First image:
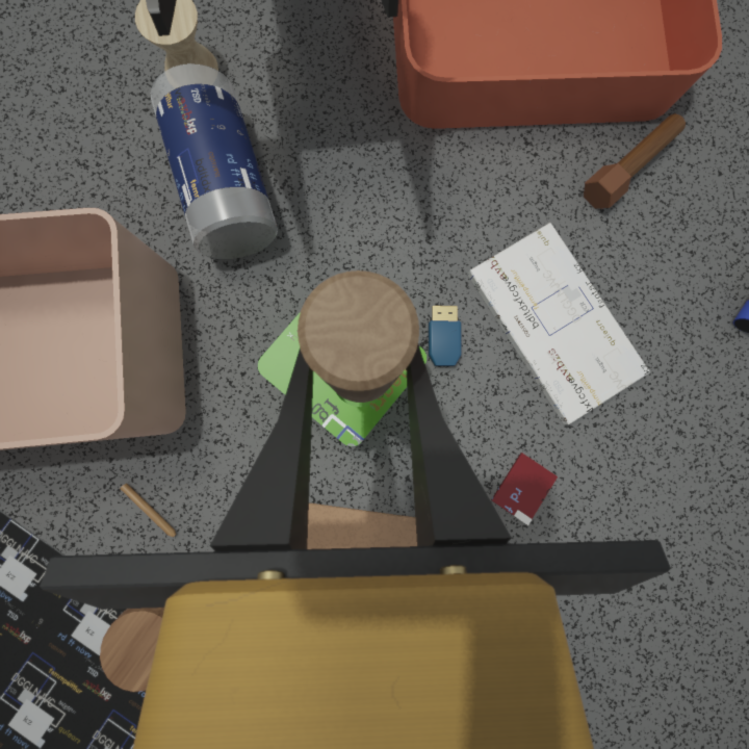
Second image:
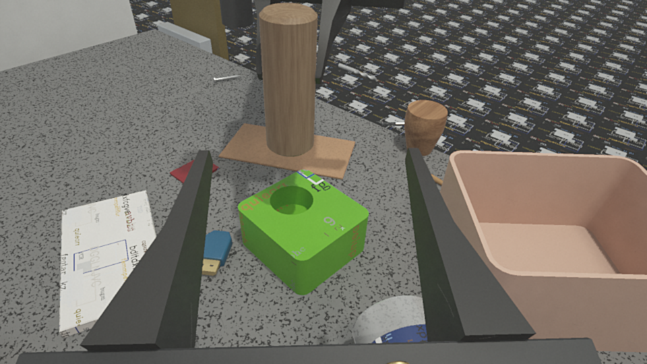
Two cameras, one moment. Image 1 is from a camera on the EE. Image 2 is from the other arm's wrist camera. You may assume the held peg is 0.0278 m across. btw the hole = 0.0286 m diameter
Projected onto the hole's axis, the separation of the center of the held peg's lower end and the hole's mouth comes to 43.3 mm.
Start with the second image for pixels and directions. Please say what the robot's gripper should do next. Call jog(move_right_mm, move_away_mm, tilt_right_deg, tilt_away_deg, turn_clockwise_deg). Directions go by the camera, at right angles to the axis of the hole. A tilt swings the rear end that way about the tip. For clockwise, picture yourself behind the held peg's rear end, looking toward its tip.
jog(0.1, 0.0, 0, 0, 0)
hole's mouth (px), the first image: (360, 378)
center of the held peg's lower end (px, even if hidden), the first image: (360, 367)
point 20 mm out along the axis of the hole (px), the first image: (360, 373)
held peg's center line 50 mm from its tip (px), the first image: (359, 347)
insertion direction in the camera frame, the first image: [-0.03, 0.10, 0.99]
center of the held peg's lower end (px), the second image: (290, 145)
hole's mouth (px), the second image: (291, 199)
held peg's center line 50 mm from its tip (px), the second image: (289, 64)
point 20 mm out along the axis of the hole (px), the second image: (291, 175)
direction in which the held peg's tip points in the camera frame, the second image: [-0.04, 0.77, 0.63]
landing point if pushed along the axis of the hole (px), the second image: (291, 199)
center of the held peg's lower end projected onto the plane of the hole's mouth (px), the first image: (360, 378)
